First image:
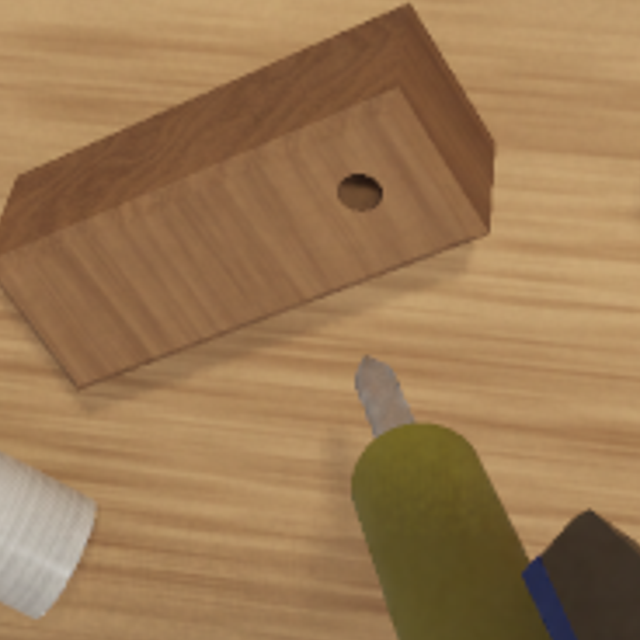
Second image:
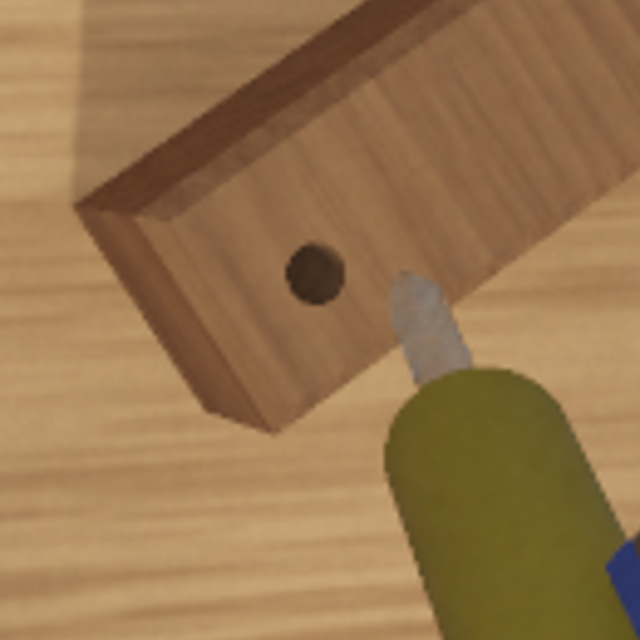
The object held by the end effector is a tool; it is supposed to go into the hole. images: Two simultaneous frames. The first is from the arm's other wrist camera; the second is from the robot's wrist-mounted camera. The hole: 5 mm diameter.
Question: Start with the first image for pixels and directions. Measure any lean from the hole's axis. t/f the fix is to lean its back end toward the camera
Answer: false
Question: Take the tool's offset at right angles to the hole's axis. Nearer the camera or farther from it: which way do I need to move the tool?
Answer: Nearer the camera.
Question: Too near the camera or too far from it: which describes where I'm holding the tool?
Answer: Too far from it.
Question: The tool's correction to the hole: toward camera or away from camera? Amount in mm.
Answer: Toward camera, 1.6 mm.
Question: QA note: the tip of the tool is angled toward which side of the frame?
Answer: Left
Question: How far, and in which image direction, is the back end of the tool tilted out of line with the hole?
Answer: 11° to the right
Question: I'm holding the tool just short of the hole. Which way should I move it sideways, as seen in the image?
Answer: Left.
